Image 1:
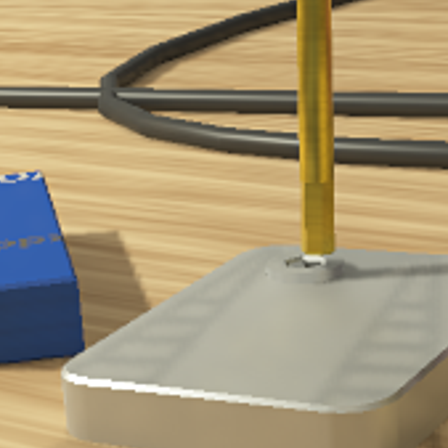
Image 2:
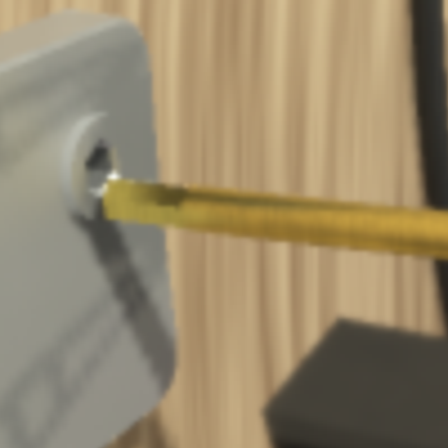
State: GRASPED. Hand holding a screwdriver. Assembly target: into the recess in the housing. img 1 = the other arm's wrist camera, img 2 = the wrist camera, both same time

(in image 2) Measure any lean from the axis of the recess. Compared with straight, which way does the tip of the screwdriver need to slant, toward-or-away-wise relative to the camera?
Away from the camera
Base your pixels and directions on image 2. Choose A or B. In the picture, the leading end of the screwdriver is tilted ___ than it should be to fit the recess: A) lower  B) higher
A
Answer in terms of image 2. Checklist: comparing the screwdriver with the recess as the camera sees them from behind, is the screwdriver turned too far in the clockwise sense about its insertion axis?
No
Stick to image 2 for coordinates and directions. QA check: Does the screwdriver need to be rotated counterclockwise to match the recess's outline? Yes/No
No
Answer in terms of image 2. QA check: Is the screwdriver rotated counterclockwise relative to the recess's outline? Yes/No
Yes
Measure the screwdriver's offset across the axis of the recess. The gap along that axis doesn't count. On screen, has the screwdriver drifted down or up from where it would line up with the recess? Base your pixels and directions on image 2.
Down
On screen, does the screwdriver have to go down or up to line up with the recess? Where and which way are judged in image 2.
Up
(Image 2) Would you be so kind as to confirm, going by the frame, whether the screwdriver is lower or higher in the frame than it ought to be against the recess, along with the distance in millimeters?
Lower, 2.7 mm
